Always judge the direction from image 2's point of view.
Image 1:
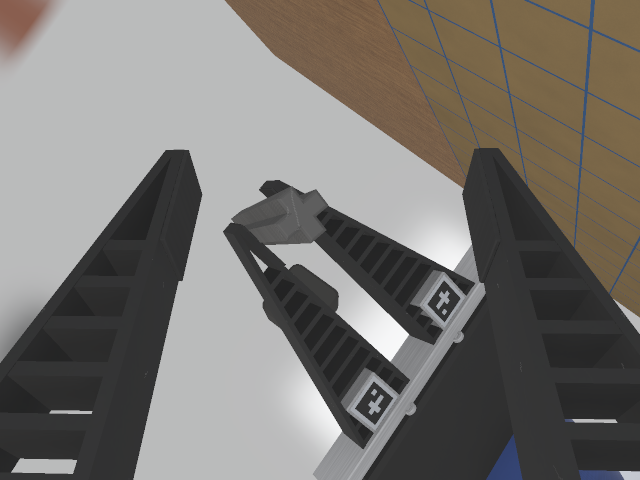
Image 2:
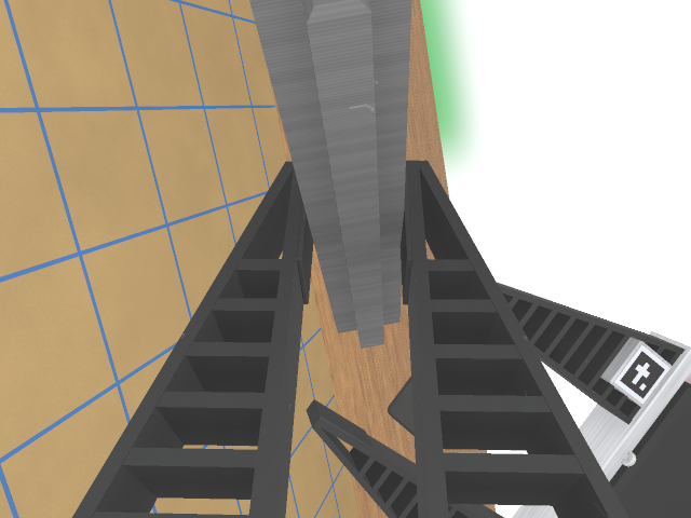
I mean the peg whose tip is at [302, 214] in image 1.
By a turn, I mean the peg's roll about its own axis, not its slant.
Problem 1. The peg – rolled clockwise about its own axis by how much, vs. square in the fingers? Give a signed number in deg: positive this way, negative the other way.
-11
